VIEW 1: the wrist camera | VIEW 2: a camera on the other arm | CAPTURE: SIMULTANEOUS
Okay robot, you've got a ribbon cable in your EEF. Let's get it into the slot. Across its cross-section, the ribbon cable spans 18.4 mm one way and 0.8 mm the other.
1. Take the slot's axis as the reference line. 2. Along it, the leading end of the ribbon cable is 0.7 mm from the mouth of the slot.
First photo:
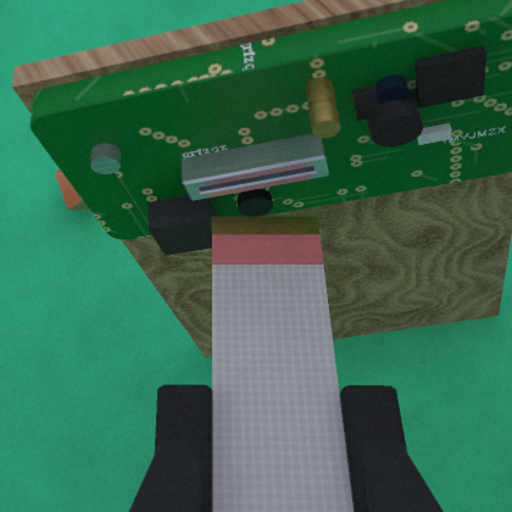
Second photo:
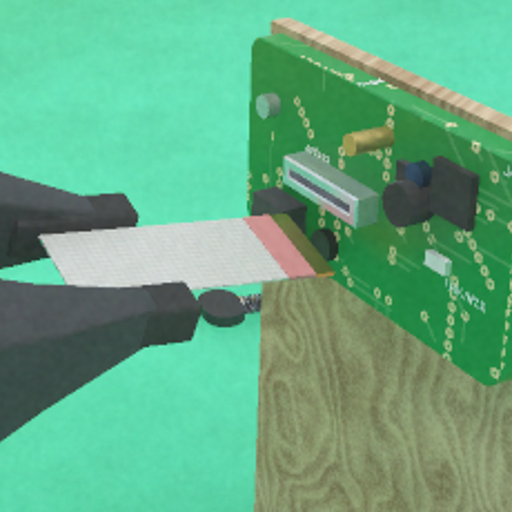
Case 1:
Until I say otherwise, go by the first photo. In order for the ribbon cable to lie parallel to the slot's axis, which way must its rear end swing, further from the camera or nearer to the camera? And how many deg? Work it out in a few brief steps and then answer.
Tip at [264, 217]
30 mm back along its center line: [274, 378]
If it were straight, that would be at [284, 387]
The difference has a component of 8.4 px nearer to the camera
At about 2.23 px/mm, that's 8.4 / 2.23 = 3.8 mm
Its rear end leans asin(3.8 / 30) = 7° that way, so its tip points further from the camera
Answer: 7 deg further

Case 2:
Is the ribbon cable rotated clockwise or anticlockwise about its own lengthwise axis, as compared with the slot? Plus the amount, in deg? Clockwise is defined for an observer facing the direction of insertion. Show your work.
Across its tip, its midline runs from [211, 217] to [317, 217]
Matched to the slot, that would run from [213, 225] to [317, 209]
So it's rolled about 14° clockwise
Answer: 14 deg clockwise

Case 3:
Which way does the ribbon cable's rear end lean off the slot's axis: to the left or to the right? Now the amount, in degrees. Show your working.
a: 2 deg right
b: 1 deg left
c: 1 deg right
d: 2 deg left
Tip at [264, 217]
30 mm back along its center line: [274, 378]
If it were straight, that would be at [284, 387]
The difference has a component of 8.7 px to the left
At about 6.7 px/mm, that's 8.7 / 6.7 = 1.3 mm
Its rear end leans asin(1.3 / 30) = 2° that way, so its tip points to the right
Answer: d

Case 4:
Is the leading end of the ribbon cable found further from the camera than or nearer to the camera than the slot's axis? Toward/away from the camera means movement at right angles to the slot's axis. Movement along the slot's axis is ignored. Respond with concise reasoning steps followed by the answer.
The first photo: tip at [264, 217], slot at [255, 180]
The second photo: tip at [309, 243], slot at [317, 191]
Let g be the gap along the axis, d the offset away from the first photo's camera, and s the offset to the right in the first photo
s ≈ 0.7 mm
In the first photo it looks 6.6 mm out along the axis: 0.83 g + 0.55 d = 6.6
In the second photo it looks 9.3 mm across the axis (down is positive): 0.81 d + 0.59 s = 9.3
Solving: g = 0.7 mm, d = 11.0 mm
Answer: Further
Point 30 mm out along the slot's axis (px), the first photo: [275, 357]
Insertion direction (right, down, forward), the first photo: [-0.05, -0.81, 0.58]
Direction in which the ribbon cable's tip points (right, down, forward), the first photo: [0.01, -0.74, 0.67]
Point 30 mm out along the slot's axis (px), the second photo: [175, 224]
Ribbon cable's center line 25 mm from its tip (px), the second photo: [194, 255]
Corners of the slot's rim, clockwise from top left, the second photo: [288, 169], [348, 206], [348, 214], [288, 176]
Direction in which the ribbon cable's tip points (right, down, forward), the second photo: [0.90, -0.07, 0.44]
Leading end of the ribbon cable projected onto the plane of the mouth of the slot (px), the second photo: [312, 242]
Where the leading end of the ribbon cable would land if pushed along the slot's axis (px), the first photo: [264, 214]
